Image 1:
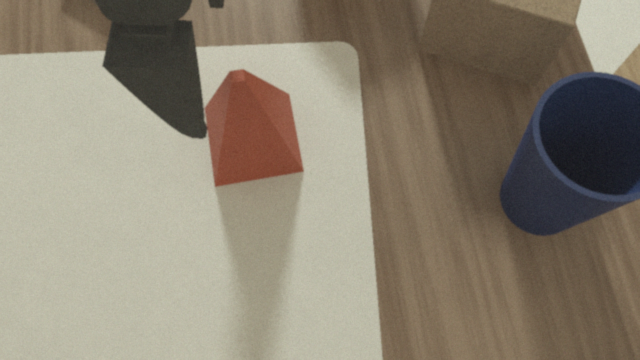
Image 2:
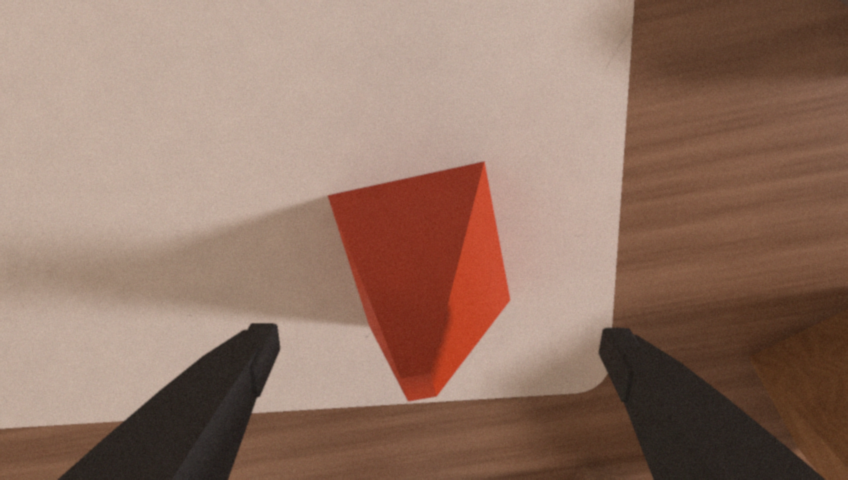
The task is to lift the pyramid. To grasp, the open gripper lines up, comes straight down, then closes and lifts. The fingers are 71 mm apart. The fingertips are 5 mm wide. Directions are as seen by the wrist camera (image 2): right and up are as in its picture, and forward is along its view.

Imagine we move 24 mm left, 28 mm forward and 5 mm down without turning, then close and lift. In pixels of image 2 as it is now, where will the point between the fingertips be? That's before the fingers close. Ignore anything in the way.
[349, 336]

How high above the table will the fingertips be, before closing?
55 mm

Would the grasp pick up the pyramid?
Yes

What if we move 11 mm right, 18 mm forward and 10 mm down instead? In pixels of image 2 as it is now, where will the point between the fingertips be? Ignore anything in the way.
[481, 366]

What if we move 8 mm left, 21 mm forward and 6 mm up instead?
[408, 300]
